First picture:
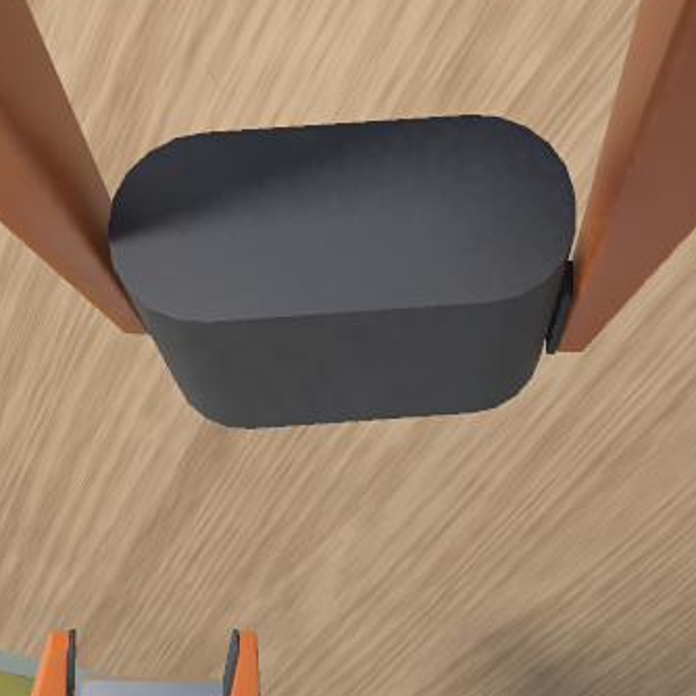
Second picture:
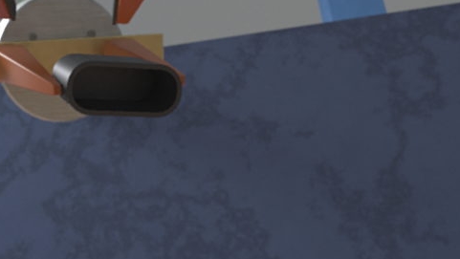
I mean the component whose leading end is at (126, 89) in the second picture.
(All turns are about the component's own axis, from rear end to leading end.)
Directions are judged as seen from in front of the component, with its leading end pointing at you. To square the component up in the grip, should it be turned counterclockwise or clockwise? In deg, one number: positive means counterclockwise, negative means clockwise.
+7
